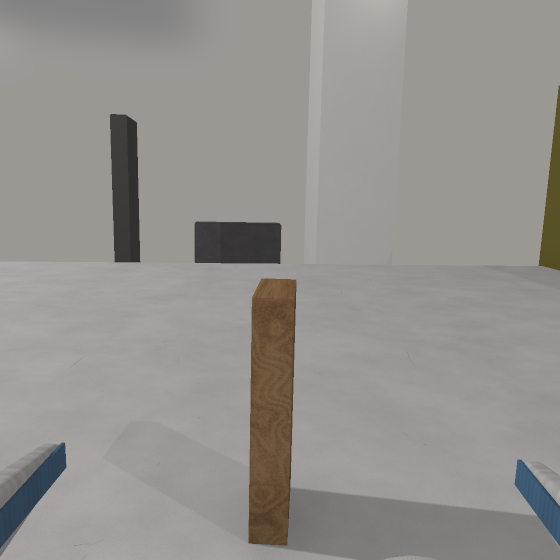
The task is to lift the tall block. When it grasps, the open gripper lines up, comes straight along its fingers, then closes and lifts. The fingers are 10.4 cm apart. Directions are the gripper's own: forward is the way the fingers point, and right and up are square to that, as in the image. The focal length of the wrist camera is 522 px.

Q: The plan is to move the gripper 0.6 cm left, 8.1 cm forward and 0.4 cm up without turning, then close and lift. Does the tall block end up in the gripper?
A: Yes

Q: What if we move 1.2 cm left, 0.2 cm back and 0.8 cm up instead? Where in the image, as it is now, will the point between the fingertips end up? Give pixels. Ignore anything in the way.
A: (238, 431)

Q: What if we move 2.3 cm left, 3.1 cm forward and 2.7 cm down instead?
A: (211, 489)
